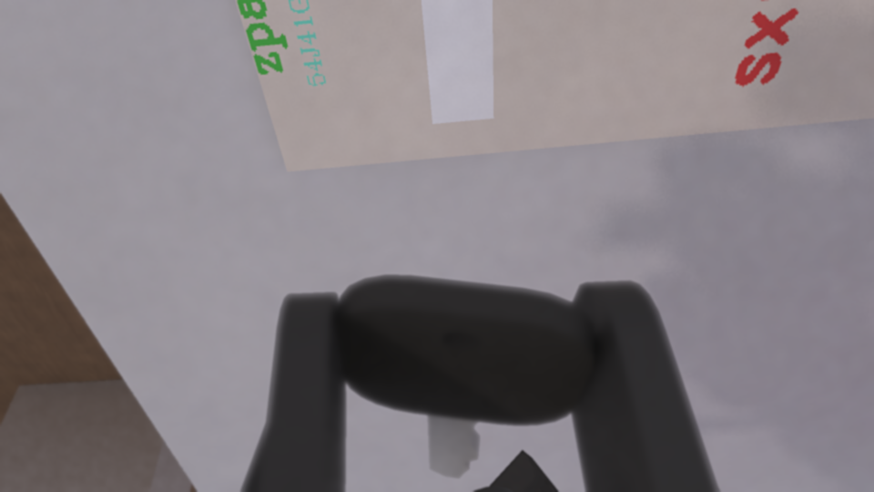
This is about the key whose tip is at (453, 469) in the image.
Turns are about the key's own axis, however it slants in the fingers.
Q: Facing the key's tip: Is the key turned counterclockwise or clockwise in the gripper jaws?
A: counterclockwise
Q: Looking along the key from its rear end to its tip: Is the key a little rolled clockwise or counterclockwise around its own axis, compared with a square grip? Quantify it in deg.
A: clockwise, 11 deg
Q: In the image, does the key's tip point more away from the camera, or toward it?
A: away
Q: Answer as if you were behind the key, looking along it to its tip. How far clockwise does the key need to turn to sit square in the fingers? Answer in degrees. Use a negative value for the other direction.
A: -11
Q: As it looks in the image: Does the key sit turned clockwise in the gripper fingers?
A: yes
